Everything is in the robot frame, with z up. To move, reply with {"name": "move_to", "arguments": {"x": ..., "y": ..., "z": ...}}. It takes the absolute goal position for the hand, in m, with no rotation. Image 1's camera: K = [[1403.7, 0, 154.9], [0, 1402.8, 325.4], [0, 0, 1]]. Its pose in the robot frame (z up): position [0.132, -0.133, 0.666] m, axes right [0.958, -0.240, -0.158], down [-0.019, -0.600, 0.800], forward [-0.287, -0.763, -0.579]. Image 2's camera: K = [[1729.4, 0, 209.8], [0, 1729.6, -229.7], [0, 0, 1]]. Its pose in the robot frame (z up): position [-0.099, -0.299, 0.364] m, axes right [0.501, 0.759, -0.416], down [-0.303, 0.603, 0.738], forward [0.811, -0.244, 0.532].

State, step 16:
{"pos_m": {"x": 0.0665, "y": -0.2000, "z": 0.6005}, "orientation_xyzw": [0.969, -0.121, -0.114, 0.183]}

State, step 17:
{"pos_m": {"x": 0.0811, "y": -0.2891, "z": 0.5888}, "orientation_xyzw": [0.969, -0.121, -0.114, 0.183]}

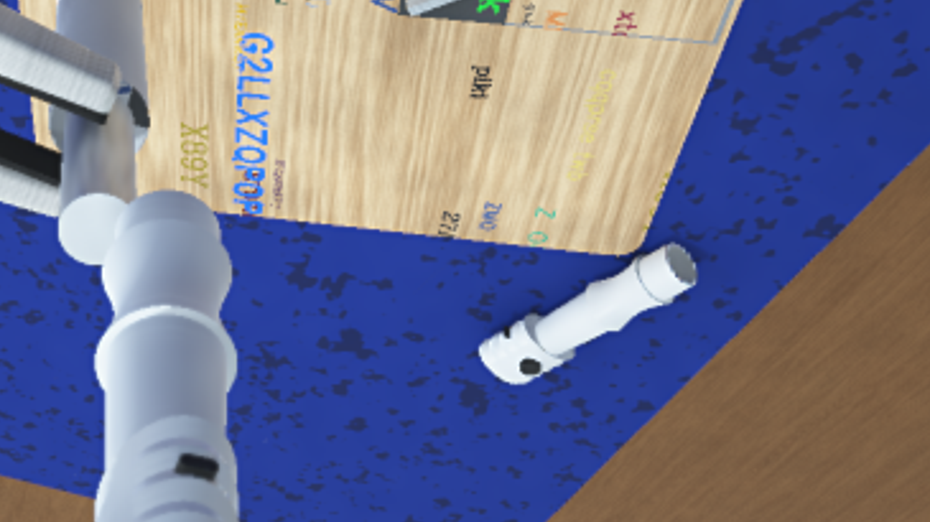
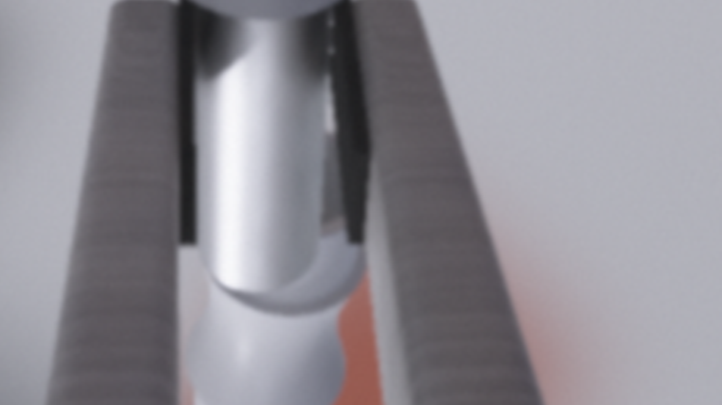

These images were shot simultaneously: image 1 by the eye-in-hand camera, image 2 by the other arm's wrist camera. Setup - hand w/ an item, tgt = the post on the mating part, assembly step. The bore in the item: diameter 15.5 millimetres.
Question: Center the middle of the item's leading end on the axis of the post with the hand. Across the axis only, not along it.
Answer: {"name": "move_to", "arguments": {"x": 0.0695, "y": -0.2864, "z": 0.5912}}
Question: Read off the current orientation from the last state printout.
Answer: [0.969, -0.121, -0.114, 0.183]
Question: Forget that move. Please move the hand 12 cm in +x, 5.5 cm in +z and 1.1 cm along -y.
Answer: {"name": "move_to", "arguments": {"x": 0.2011, "y": -0.3001, "z": 0.6438}}
